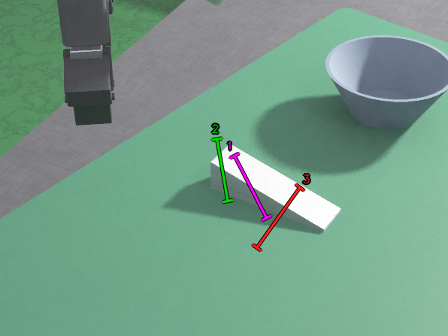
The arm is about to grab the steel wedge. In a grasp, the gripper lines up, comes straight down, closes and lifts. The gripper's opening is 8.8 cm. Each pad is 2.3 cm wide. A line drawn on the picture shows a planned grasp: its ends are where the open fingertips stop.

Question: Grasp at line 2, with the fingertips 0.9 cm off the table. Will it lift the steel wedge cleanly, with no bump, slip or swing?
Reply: No
